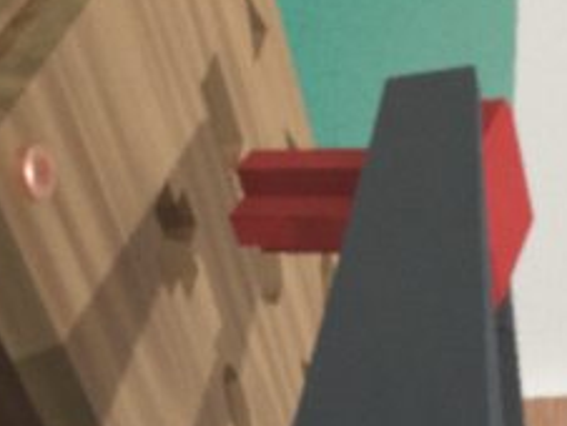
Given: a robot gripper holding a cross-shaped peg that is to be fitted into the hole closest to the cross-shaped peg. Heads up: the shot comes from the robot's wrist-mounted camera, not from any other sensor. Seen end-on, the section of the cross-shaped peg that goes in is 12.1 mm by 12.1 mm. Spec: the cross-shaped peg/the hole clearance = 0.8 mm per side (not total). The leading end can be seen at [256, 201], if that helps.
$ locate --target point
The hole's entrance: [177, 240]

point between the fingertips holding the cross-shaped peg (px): [449, 160]
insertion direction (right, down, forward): [-0.98, 0.15, 0.09]
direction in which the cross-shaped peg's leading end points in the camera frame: [-0.93, 0.05, 0.36]
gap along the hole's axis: 8.6 mm
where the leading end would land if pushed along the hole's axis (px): [188, 211]
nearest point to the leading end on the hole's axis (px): [248, 230]
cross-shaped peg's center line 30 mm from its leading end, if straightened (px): [500, 167]
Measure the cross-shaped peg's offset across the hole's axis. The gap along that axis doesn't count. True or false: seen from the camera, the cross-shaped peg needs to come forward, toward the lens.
True
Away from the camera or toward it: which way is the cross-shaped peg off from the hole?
away
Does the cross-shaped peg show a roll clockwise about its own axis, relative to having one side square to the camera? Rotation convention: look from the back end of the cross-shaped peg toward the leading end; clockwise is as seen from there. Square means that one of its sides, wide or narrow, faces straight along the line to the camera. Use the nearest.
no
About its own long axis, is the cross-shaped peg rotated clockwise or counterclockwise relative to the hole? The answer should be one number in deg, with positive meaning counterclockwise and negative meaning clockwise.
-3
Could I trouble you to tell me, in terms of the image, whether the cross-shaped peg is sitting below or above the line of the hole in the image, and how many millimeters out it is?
Above, 3.3 mm
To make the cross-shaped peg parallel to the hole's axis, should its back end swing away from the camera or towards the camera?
away
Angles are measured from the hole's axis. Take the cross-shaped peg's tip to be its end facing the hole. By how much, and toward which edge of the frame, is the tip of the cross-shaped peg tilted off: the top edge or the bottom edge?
7° toward the top edge
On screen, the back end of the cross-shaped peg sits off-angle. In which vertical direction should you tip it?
Up
